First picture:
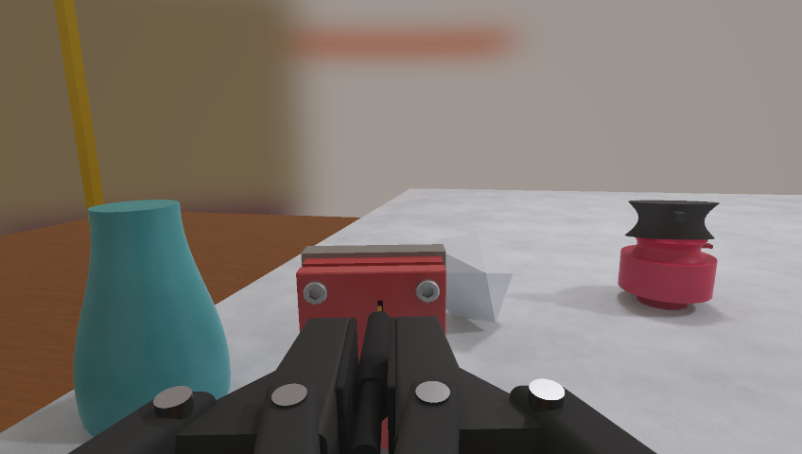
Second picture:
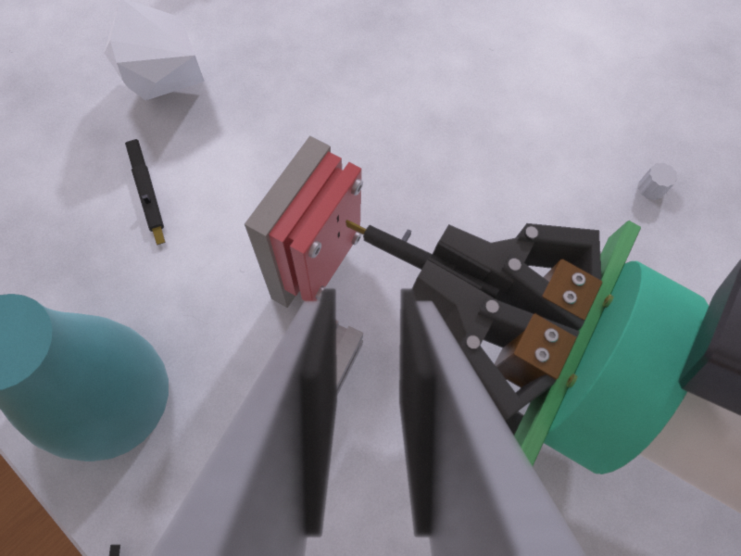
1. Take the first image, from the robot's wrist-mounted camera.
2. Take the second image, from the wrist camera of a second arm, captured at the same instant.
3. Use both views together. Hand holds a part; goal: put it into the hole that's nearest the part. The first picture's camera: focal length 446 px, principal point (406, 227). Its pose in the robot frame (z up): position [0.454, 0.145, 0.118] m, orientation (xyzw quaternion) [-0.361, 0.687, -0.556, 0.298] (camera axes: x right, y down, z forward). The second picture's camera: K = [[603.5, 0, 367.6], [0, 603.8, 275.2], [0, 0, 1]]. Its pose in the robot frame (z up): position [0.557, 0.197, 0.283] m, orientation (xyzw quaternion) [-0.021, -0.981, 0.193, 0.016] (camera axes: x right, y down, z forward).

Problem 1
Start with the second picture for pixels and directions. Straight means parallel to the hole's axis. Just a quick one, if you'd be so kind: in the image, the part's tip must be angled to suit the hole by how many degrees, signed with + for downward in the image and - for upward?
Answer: -1.9°
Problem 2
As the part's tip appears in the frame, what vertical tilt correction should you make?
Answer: Tip tilted up
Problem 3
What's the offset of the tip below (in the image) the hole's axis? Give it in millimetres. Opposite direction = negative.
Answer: 0
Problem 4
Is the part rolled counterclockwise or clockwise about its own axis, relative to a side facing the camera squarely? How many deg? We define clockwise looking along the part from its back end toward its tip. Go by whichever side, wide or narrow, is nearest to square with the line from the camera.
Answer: Unclear from this view: somewhere between 37.0° clockwise and 5.0° counterclockwise. A closer look or another angle would help.
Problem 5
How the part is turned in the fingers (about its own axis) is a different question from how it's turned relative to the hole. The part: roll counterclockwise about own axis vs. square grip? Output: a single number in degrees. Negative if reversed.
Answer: 0.0
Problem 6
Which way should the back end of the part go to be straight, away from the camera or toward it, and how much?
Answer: Away from the camera, 3.7 degrees.
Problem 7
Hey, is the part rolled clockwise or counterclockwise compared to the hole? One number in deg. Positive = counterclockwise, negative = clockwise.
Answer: 0.0
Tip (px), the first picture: (379, 313)
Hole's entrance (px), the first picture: (380, 308)
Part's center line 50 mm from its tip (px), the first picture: (370, 409)
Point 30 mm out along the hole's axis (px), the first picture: (376, 360)
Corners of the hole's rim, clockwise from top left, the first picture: (377, 300), (383, 300), (383, 317), (377, 317)
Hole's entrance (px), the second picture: (338, 218)
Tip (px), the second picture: (346, 222)
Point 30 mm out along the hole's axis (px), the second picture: (403, 253)
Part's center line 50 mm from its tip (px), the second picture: (459, 278)
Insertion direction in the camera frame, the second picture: [-0.87, -0.47, 0.17]
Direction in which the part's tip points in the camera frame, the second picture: [-0.87, -0.44, 0.24]
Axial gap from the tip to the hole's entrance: 4 mm
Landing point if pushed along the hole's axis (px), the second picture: (337, 218)
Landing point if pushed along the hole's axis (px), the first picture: (380, 308)
